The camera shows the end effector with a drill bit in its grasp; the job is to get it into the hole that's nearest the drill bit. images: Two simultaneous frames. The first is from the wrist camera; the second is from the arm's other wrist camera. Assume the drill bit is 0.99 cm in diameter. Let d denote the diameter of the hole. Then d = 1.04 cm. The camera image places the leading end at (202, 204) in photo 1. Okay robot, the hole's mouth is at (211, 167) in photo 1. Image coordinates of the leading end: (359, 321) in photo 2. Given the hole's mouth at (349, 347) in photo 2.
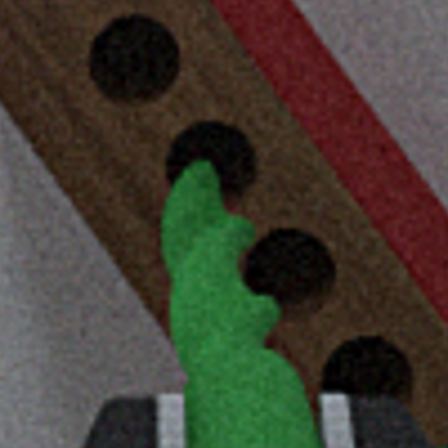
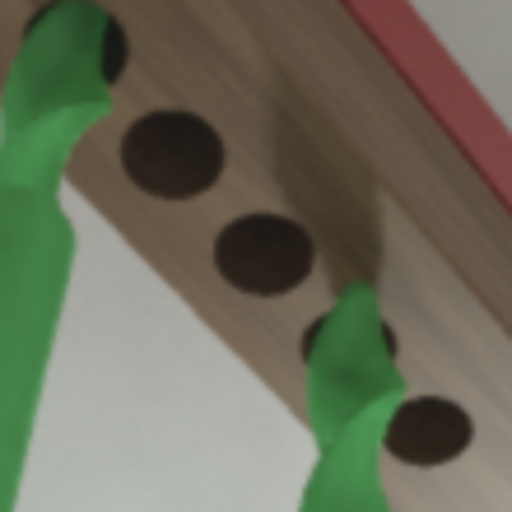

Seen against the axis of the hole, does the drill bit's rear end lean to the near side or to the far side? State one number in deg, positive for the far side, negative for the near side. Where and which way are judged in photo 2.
-6

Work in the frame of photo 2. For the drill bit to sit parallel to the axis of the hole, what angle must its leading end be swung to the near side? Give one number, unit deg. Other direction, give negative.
6

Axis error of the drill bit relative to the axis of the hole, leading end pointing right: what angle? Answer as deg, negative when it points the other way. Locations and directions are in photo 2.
1

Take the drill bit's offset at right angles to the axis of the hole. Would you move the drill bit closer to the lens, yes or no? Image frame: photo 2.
No

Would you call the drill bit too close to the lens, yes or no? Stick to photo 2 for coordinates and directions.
Yes
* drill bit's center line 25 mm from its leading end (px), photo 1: (216, 275)
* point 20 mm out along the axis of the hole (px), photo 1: (219, 195)
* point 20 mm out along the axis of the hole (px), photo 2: (349, 476)
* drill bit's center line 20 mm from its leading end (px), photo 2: (356, 432)
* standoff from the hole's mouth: 0.7 mm
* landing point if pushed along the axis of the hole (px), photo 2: (359, 317)
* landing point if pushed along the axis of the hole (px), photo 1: (201, 203)

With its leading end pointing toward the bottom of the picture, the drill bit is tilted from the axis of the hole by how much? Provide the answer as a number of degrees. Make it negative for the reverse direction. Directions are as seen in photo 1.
-6

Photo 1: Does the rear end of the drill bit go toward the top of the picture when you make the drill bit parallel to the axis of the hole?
yes

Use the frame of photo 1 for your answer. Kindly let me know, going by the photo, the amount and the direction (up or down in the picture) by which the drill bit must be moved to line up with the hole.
Up, 3.9 mm
